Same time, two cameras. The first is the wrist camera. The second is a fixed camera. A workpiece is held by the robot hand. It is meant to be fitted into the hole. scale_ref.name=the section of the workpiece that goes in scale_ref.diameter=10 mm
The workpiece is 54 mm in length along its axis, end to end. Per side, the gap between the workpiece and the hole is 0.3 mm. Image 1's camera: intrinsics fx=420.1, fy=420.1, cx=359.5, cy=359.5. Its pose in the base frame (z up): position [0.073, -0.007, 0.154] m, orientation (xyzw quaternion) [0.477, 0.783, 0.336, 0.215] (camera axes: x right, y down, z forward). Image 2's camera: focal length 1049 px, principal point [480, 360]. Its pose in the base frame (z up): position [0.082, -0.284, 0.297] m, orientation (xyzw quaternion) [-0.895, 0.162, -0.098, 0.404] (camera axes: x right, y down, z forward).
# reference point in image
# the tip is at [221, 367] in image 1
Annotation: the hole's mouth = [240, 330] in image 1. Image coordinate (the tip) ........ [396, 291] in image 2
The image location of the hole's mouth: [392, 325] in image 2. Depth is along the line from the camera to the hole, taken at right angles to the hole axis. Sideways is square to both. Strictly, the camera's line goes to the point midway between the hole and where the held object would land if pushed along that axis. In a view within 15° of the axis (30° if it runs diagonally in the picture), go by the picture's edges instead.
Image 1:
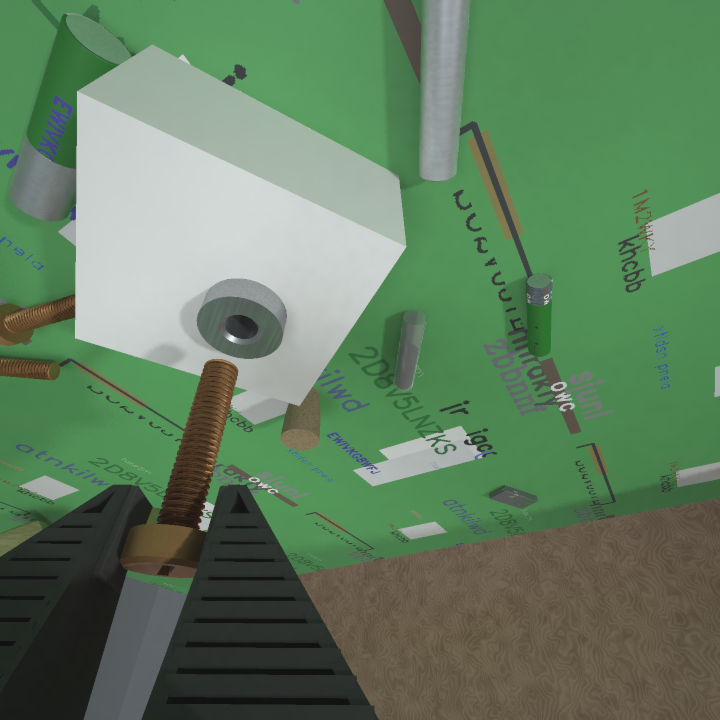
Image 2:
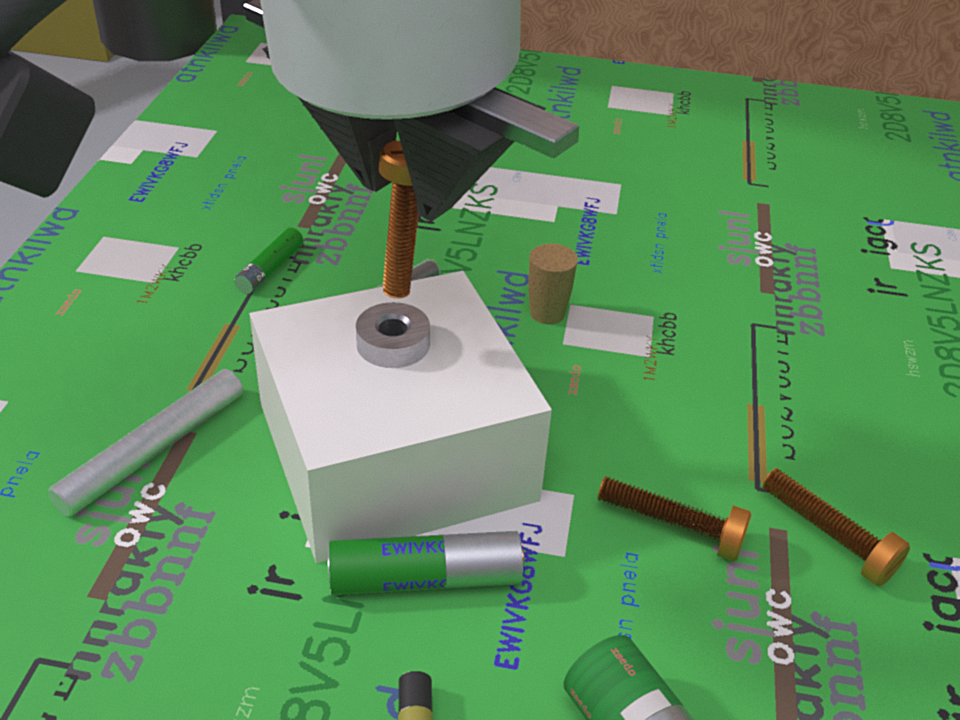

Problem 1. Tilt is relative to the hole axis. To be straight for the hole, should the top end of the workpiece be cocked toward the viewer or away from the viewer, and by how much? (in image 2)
Toward the viewer, 4.0°
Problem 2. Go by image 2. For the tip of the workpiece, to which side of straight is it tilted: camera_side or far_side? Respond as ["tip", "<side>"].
["tip", "camera_side"]
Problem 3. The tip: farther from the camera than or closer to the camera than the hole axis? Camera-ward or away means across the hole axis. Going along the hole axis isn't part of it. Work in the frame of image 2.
Closer
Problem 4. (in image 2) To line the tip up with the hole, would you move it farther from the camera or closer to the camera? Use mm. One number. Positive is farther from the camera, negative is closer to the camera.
1.5
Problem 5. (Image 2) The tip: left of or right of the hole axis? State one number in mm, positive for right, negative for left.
1.4
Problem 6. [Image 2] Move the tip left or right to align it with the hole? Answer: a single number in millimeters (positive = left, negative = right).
1.4
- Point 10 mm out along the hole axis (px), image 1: [233, 352]
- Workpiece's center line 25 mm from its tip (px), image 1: [199, 447]
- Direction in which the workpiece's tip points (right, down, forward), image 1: [0.03, -0.80, 0.60]
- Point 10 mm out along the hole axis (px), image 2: [392, 303]
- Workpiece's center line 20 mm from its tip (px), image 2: [401, 242]
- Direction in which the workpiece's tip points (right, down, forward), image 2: [-0.13, 0.80, 0.59]
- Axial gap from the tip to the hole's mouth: 16.3 mm
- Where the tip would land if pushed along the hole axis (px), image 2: [396, 327]
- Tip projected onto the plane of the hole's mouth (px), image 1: [234, 329]
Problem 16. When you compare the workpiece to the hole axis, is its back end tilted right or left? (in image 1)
Right
